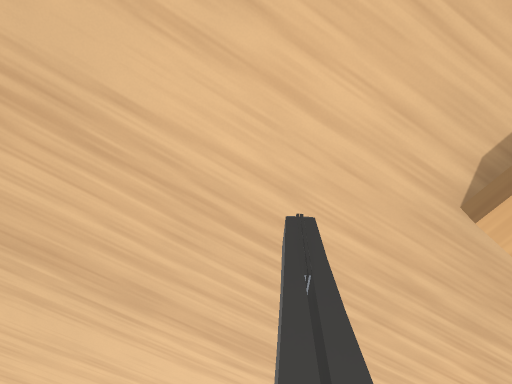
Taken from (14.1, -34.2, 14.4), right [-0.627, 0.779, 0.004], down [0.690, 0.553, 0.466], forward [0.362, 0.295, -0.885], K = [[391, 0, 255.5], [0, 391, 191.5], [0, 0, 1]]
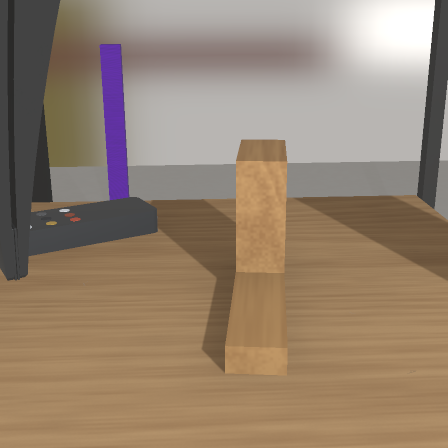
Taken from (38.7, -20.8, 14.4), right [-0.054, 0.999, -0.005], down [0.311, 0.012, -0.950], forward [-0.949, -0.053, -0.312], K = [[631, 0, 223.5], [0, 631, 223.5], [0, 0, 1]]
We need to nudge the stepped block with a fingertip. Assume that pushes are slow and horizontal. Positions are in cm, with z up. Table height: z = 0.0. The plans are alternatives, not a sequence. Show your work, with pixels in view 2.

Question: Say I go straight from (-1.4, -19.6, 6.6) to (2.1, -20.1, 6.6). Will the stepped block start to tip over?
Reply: Center of mass: (260, 230)
Path: (277, 145) to (270, 157)
The push is 6.6 cm up, and the edge of the base is 8.4 cm past the center of mass.
Tipping takes table friction over about 1.3, and most tables have less.
Answer: No.

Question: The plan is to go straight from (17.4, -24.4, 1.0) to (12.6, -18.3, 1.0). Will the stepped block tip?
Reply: Center of mass: (260, 230)
Path: (163, 378) to (311, 325)
The push is 1.0 cm up, and the edge of the base is 4.1 cm past the center of mass.
Tipping takes table friction over about 4.1, and most tables have less.
Answer: No
